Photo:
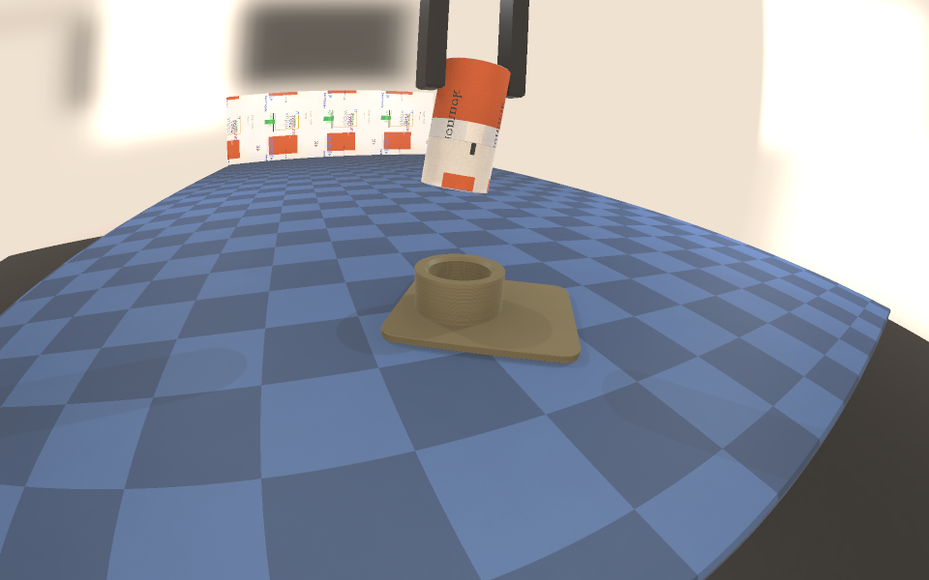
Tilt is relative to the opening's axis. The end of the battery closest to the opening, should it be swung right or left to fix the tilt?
It should be swung right.
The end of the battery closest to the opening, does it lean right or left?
It leans left.
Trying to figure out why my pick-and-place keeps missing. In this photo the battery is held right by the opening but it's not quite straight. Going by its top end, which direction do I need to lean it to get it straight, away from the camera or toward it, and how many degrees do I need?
Toward the camera, 3°
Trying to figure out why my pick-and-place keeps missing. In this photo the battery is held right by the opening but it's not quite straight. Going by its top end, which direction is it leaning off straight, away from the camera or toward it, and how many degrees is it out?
Away from the camera, 3°
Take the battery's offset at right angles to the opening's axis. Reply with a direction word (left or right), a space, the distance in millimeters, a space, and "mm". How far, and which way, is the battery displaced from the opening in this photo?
left 4.9 mm
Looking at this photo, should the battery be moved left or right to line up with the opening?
It should be moved right.
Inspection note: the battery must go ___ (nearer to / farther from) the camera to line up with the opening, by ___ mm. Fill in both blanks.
Farther from, 6.2 mm
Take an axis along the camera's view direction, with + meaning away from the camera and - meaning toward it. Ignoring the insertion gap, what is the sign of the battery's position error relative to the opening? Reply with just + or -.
-
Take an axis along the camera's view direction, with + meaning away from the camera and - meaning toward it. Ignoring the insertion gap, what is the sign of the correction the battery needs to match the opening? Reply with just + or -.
+
